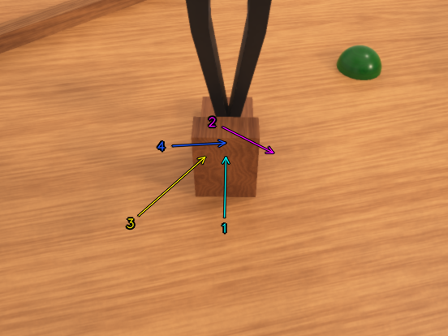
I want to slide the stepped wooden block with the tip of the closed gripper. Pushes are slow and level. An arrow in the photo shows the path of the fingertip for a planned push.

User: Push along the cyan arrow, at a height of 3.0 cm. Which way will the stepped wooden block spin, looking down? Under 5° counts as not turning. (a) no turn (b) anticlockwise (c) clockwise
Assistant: a
